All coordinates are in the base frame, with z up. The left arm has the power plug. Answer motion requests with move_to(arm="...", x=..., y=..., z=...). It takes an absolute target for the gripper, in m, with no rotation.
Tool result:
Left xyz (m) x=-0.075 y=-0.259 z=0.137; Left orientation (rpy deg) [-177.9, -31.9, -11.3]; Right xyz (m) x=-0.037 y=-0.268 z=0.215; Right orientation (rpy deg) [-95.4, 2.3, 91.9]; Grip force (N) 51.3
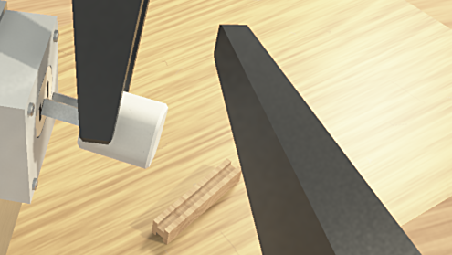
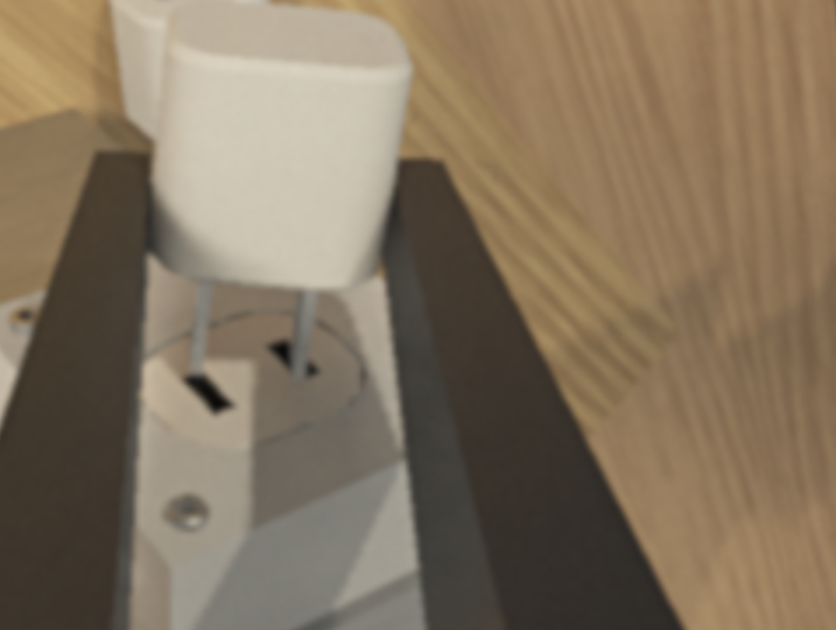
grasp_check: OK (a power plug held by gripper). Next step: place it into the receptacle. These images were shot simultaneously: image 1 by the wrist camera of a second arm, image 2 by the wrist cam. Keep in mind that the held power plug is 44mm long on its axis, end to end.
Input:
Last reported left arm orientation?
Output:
[-177.9, -31.9, -11.3]
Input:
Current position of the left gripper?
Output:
x=-0.075 y=-0.259 z=0.137
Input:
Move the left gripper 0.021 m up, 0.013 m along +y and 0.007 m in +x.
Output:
move_to(arm="left", x=-0.068, y=-0.246, z=0.158)
